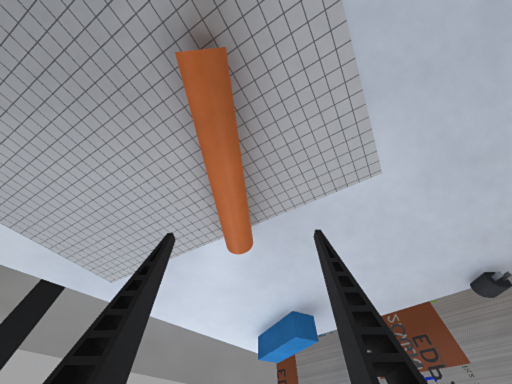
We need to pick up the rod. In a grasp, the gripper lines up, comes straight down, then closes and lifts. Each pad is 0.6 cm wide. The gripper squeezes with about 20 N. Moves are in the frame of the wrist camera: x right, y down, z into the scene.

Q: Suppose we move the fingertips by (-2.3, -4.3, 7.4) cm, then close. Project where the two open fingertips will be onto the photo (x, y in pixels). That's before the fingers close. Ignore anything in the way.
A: (181, 173) and (266, 171)

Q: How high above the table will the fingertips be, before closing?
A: 0.7 cm

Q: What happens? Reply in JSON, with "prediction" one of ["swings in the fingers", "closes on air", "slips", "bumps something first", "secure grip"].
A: {"prediction": "secure grip"}

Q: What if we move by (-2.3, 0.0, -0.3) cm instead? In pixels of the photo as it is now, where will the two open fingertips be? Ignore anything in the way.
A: (130, 237) and (274, 234)

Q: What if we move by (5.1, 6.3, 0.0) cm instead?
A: (262, 345) and (403, 343)

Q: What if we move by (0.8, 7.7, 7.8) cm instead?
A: (215, 298) and (298, 297)

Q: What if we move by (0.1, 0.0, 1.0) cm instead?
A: (182, 232) and (311, 229)

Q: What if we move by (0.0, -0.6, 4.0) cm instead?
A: (195, 217) and (299, 214)

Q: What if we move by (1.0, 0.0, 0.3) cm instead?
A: (193, 235) and (330, 232)

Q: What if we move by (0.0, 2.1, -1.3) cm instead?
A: (164, 283) and (321, 280)
